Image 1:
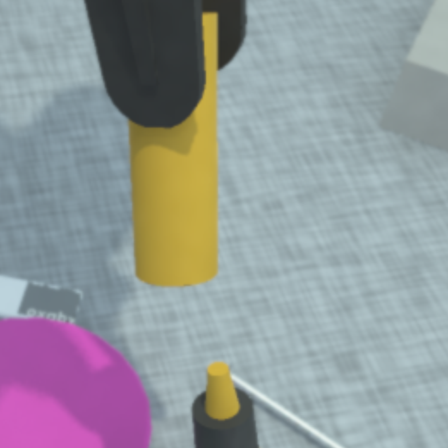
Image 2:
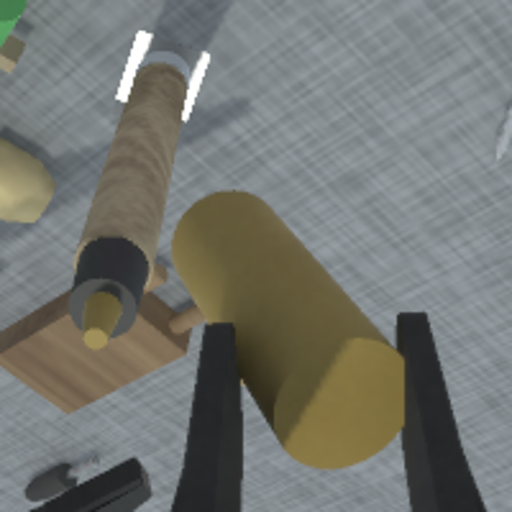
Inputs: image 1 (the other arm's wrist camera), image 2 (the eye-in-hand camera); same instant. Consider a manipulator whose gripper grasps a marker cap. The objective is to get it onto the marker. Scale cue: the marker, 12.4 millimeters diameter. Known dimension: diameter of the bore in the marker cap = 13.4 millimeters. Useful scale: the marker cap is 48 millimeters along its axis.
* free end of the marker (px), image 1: (217, 368)
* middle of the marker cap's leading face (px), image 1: (176, 273)
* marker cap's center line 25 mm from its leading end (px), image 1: (173, 146)
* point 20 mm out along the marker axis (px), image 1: (207, 276)
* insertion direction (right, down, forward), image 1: [0.17, 0.76, 0.62]
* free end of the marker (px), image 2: (95, 339)
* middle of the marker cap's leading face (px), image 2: (226, 243)
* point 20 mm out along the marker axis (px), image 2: (78, 412)
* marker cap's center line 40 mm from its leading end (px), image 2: (320, 372)
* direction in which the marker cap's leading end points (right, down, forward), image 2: [-0.33, -0.44, 0.84]
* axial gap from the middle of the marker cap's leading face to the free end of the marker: 3 mm
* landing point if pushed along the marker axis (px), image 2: (226, 235)
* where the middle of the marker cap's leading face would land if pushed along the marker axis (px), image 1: (177, 284)
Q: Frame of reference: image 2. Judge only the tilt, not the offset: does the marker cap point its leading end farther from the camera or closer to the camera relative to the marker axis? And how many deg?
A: farther, 6°
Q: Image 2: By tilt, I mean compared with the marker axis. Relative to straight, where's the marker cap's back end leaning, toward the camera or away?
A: It's leaning toward the camera.
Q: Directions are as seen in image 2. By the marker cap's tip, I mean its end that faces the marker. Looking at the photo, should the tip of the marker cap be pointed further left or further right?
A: It should be pointed further right.
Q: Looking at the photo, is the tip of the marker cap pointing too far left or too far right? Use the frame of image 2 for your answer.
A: It's pointing too far left.
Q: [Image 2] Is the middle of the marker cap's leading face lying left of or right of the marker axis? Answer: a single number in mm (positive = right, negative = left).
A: +17
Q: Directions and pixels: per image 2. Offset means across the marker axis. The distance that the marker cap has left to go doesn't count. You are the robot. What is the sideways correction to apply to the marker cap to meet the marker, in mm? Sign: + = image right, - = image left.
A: -17 mm
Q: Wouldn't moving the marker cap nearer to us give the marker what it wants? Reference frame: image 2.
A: No
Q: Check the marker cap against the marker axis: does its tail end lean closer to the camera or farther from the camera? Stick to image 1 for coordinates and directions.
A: farther
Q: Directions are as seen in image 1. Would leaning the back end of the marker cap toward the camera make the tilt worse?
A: No
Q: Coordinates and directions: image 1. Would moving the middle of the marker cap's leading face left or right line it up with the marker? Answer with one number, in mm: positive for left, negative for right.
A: -5
